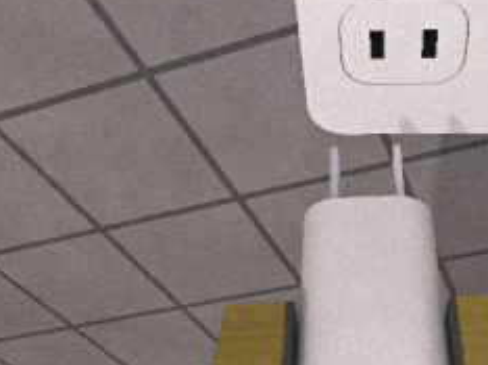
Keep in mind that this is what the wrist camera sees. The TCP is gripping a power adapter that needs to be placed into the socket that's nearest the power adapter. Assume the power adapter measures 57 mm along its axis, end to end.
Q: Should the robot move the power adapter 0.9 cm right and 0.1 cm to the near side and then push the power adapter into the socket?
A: Yes. It's already straight, so go ahead.
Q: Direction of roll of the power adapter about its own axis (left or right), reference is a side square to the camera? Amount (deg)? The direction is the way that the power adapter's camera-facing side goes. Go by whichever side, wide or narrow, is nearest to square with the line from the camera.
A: 0°
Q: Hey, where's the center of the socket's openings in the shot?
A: (403, 44)
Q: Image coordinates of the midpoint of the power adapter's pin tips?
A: (365, 155)
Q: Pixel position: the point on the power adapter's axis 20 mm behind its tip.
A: (368, 231)
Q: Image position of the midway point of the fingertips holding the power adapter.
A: (371, 328)
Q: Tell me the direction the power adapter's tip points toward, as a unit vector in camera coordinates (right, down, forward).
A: [-0.01, -0.77, 0.64]
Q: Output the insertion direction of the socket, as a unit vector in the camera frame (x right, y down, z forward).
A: [0.02, -0.76, 0.65]
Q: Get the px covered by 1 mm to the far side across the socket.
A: 3.4
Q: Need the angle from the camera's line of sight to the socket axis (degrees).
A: 36°
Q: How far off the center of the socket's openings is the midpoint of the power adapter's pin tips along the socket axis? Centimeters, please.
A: 3.6 cm
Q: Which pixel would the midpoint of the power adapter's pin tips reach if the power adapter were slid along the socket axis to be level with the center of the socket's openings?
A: (367, 49)
